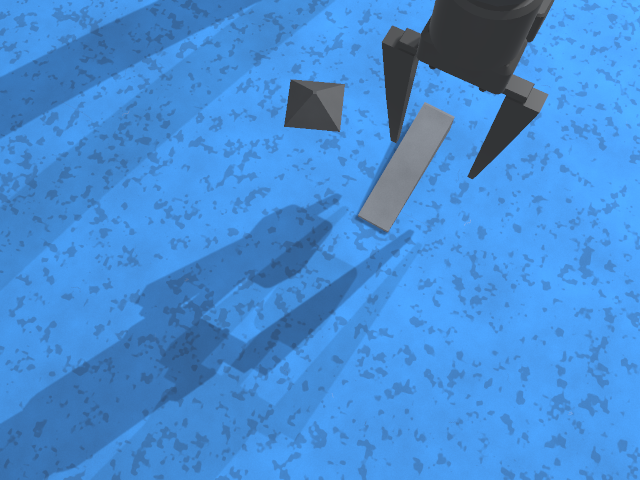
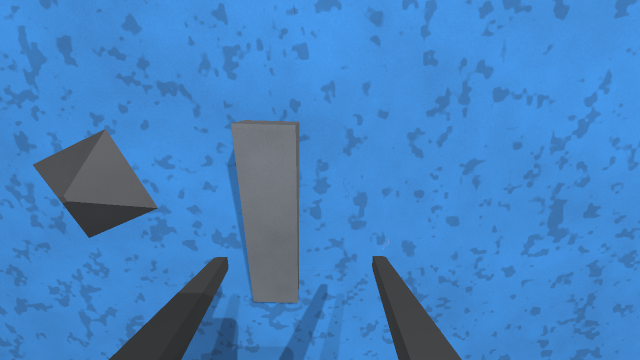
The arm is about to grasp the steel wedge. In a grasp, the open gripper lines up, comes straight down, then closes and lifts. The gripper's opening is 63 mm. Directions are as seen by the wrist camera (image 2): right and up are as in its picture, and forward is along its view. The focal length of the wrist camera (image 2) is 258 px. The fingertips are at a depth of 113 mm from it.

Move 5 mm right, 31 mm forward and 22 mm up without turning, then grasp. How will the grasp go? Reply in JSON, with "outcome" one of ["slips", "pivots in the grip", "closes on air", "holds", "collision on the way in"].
{"outcome": "collision on the way in"}
